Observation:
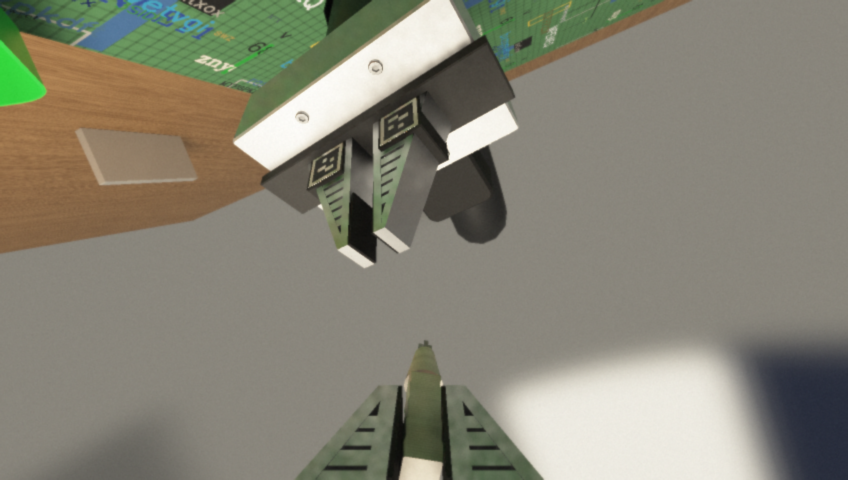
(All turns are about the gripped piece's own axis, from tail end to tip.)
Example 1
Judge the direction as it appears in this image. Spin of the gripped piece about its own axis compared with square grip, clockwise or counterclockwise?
Clockwise
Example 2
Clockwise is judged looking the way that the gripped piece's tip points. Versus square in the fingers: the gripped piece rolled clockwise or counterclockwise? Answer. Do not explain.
Clockwise
